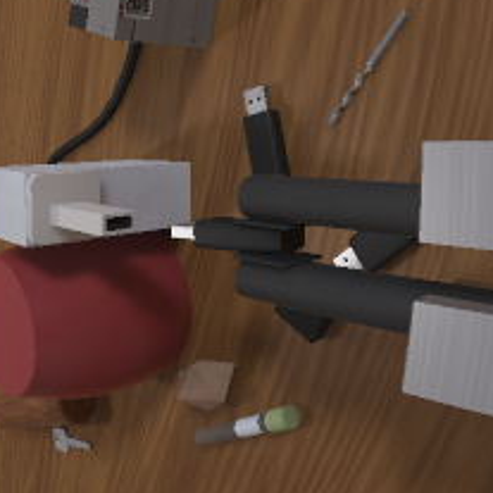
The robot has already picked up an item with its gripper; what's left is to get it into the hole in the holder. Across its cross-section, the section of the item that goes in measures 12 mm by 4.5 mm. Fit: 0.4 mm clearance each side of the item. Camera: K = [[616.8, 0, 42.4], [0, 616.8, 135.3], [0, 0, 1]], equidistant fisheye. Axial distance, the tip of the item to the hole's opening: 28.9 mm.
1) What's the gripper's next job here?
Tilt the item's back end 4° toward the bottom of the picture and 4° nearer to the camera, pivoting on its tip. Move the item 1.9 mm toward the bottom of the picture and 6.4 mm nearer to the camera. Then push it straight in.

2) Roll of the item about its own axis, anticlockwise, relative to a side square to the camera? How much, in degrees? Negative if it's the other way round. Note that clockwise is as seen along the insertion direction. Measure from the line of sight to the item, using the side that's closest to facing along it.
9

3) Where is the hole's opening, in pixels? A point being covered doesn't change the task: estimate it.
[118, 223]

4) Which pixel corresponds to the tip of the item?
[182, 229]

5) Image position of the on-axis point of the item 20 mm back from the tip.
[226, 233]

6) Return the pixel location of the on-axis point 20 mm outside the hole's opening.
[152, 229]

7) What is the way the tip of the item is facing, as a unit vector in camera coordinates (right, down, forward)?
[-0.58, 0.05, 0.82]

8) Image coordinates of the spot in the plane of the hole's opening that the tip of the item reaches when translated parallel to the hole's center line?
[132, 220]
